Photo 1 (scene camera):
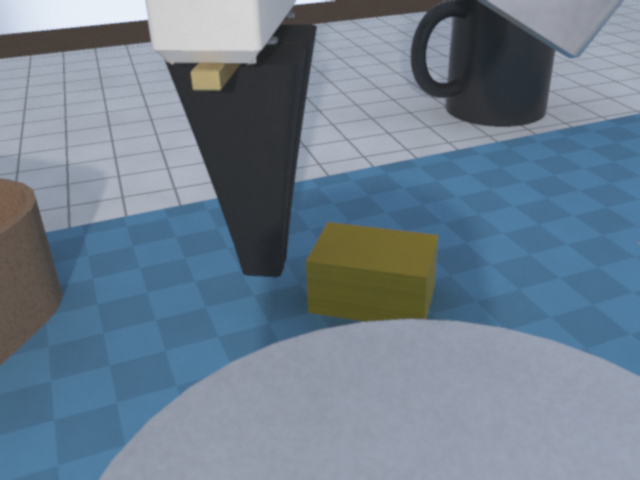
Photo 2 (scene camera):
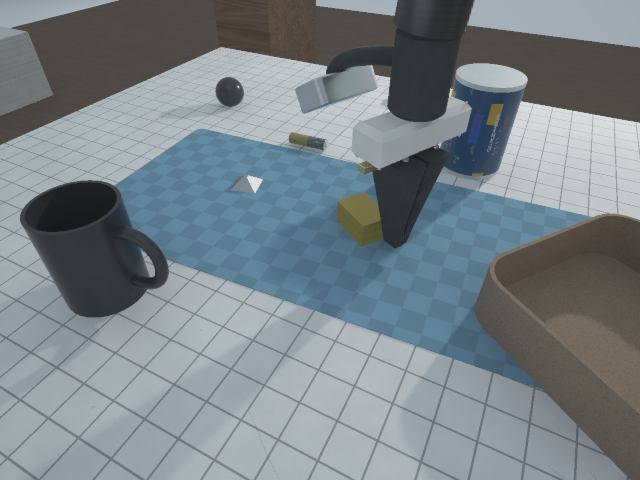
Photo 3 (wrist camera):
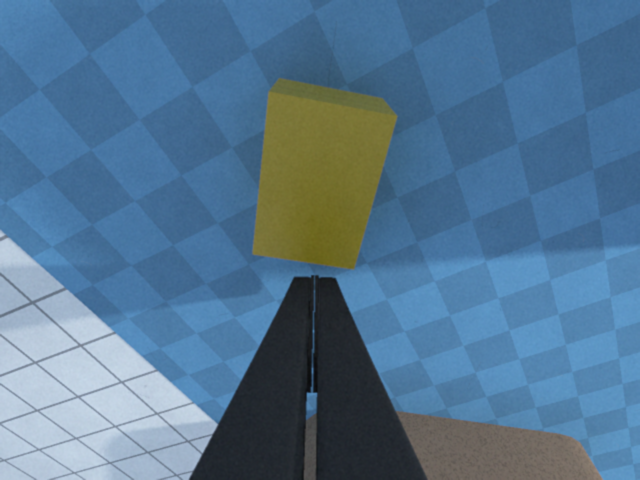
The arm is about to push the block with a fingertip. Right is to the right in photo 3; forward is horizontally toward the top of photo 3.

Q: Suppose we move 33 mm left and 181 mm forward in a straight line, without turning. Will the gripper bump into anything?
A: Yes
